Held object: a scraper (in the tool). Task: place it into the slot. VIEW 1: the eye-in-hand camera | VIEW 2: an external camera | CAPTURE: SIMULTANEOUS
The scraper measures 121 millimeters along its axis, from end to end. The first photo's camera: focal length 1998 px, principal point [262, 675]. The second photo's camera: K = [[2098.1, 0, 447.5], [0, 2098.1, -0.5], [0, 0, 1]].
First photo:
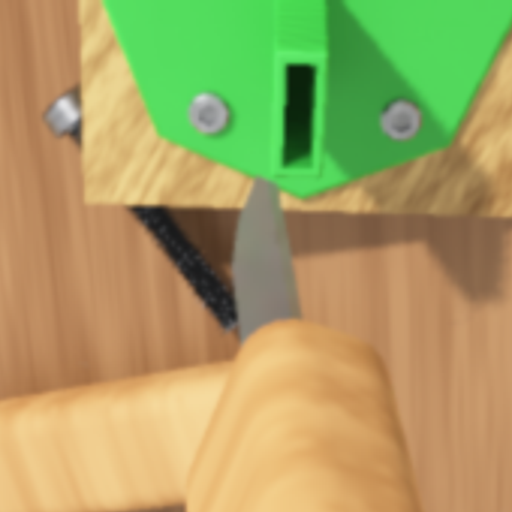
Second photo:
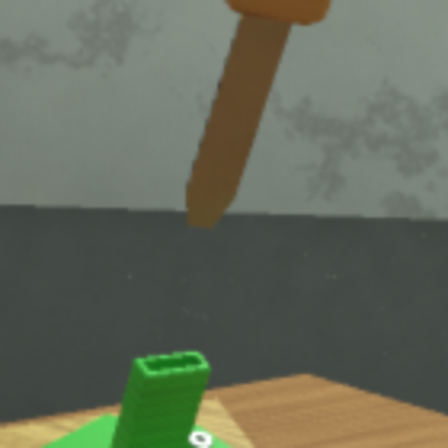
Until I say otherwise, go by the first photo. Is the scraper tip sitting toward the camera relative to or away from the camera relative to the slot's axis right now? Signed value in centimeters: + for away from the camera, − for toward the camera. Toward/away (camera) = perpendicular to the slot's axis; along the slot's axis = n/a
-0.1
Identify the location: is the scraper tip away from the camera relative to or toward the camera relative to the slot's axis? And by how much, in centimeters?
toward, 0.1 cm
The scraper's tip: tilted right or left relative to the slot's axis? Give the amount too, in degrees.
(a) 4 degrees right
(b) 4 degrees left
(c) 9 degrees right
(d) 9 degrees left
b
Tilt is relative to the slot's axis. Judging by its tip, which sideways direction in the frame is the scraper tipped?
Left
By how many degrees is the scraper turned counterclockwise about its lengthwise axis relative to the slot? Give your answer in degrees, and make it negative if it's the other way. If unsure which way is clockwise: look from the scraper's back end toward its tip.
-20
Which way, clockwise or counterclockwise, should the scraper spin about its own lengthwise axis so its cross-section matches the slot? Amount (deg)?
counterclockwise, 20 degrees
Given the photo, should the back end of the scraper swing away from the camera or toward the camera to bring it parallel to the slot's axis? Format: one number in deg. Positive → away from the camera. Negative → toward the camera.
-1
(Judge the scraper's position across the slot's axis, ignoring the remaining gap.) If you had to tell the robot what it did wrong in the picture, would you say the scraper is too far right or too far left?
I'd say it's too far left.
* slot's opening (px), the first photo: [299, 117]
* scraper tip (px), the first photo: [250, 196]
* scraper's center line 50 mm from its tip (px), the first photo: [283, 414]
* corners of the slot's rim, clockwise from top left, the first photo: [285, 63], [317, 64], [312, 169], [281, 168]
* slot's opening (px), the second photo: [172, 362]
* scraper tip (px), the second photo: [199, 226]
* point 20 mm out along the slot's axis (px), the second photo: [195, 281]
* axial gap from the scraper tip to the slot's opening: 3.0 cm
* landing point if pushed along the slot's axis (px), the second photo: [166, 347]
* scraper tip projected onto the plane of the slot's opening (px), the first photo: [254, 106]
